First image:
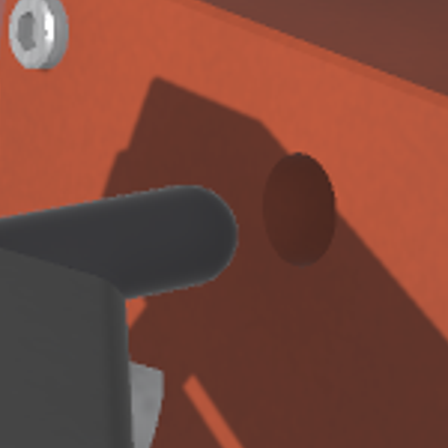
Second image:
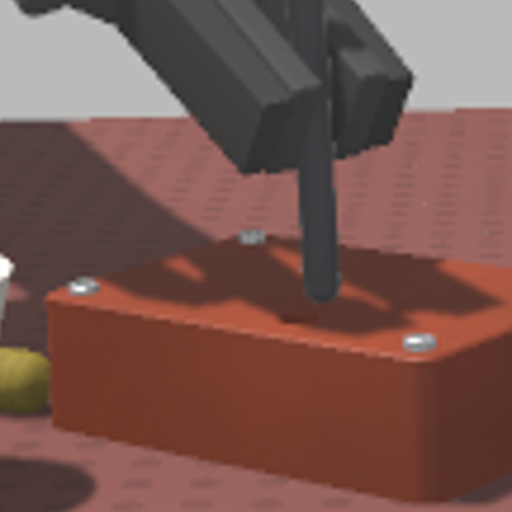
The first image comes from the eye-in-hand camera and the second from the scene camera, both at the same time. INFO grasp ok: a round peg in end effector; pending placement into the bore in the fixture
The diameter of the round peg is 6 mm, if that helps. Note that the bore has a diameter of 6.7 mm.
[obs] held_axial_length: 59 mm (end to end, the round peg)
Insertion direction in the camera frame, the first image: [0.81, -0.05, 0.59]
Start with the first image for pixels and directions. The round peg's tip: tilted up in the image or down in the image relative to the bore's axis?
Up
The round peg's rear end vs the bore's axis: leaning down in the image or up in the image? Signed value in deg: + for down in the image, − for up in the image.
+6
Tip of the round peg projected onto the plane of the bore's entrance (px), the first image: (257, 226)
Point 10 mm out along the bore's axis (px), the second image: (295, 257)
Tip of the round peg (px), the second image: (322, 303)
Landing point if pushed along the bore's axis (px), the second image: (323, 318)
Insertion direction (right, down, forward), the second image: [0.04, 0.99, 0.11]
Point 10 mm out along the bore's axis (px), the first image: (163, 217)
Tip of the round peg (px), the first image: (223, 228)
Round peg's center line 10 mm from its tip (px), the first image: (94, 253)
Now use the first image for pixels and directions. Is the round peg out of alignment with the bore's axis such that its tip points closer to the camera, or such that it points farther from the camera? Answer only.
Farther
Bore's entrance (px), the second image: (298, 318)
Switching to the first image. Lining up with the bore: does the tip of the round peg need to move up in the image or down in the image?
Up
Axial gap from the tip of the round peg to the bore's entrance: 3 mm
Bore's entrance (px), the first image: (299, 209)
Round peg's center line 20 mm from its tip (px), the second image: (315, 177)
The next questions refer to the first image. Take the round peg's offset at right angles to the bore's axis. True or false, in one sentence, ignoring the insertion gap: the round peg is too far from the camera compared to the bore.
True, it is too far from the camera.
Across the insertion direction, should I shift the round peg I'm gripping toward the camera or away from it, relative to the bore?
I should shift it toward the camera.
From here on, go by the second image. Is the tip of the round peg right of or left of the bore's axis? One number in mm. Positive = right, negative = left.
+4
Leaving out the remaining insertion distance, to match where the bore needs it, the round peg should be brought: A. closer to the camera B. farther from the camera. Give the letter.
B
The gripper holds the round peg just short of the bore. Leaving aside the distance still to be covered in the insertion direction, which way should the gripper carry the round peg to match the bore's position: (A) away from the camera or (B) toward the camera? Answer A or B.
A
